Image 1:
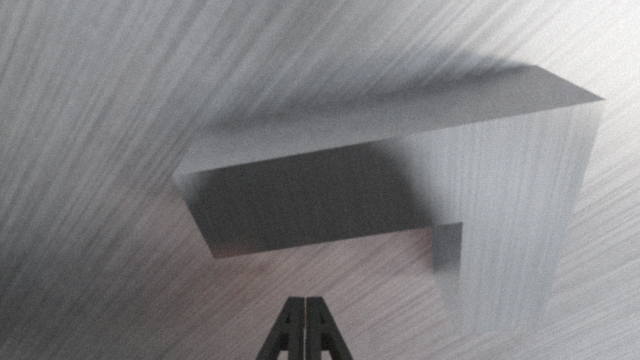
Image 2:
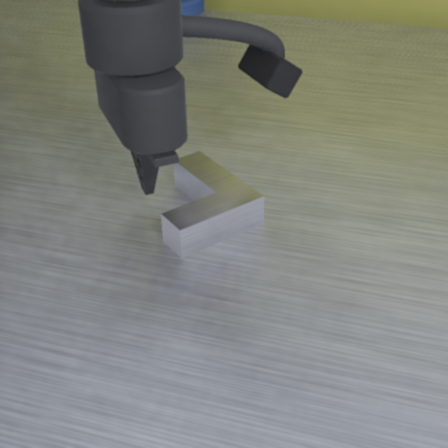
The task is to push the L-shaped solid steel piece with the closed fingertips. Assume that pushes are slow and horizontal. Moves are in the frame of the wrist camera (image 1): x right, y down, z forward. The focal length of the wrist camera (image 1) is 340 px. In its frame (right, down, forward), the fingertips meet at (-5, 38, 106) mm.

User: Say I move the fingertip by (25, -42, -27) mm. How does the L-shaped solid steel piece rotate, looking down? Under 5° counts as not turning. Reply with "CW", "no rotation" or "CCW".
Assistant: CW

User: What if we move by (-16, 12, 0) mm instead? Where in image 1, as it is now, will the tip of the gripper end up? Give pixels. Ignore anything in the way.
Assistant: (254, 342)

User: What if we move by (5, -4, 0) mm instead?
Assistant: (321, 289)

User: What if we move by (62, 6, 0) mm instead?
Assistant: (506, 322)
